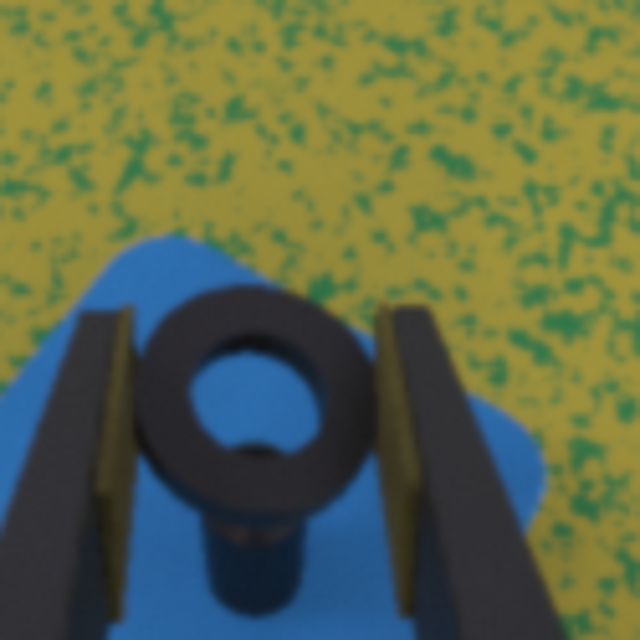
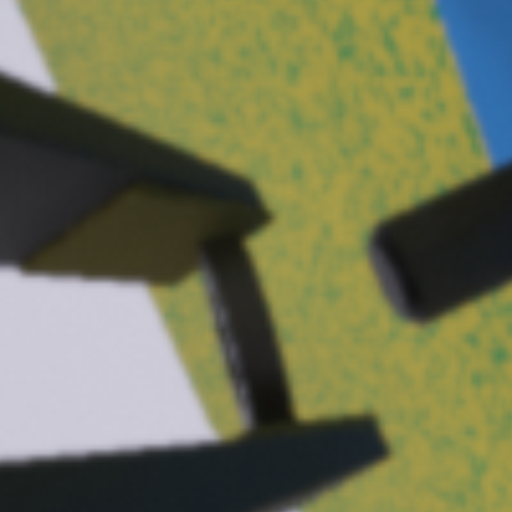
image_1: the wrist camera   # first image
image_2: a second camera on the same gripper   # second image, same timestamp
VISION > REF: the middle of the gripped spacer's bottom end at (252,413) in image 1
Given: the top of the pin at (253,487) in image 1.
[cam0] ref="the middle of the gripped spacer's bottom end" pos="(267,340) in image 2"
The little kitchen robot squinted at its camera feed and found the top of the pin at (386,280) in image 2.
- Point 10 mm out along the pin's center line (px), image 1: (252,449)
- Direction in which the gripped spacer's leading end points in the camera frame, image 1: [-0.23, 0.48, 0.85]
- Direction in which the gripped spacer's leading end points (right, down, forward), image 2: [0.96, -0.26, 0.05]
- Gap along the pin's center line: 14 mm
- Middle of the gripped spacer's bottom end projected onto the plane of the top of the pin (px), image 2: (384,285)
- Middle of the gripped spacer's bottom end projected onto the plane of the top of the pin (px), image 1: (253,471)
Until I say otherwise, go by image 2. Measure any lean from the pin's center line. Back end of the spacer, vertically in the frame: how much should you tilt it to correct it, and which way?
10°, down
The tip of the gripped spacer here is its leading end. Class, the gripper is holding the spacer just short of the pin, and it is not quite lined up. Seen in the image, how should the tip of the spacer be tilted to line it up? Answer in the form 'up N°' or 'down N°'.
up 10°
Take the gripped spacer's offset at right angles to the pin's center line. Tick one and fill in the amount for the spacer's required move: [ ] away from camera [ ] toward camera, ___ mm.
Toward camera, 2 mm
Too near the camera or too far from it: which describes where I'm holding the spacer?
Too far from it.
